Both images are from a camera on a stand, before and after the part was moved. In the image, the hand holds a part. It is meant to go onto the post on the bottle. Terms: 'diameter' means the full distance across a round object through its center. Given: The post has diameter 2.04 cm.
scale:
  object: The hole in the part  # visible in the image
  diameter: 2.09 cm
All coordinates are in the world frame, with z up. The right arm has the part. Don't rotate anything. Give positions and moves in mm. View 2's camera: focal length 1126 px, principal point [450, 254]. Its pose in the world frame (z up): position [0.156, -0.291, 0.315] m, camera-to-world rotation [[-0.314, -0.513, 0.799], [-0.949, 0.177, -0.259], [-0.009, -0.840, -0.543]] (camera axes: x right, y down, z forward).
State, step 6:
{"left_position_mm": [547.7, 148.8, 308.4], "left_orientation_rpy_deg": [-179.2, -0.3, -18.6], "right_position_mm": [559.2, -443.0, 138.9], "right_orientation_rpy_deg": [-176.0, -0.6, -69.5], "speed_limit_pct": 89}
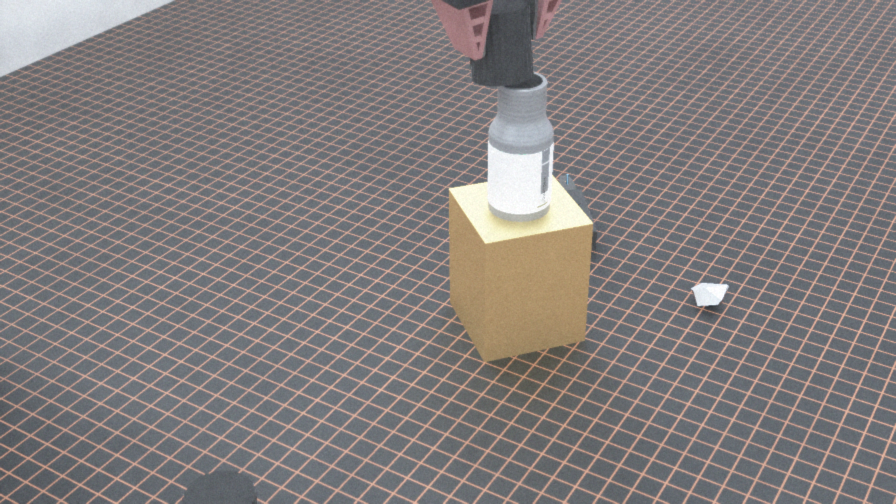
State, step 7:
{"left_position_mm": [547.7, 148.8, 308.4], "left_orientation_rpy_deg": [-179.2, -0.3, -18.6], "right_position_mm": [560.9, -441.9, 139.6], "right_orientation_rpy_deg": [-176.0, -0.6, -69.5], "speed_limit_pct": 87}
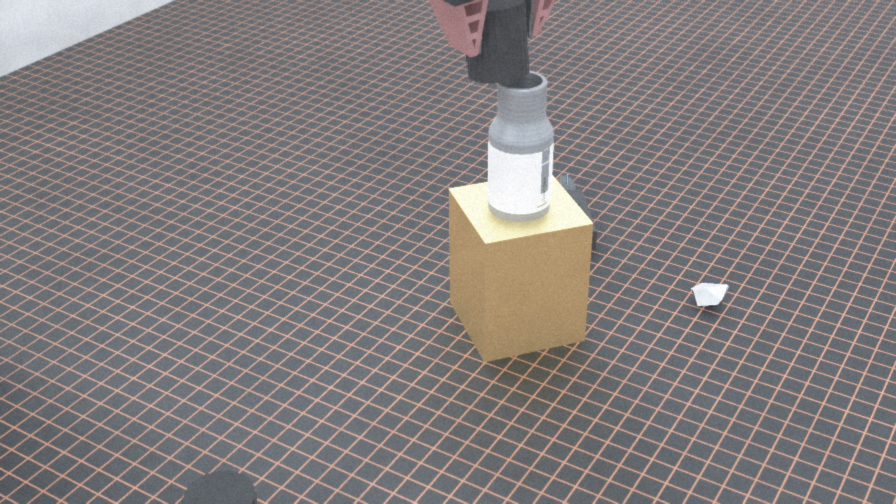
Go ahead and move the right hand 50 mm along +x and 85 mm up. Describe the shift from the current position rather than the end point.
[50.0, 0.0, 85.0]
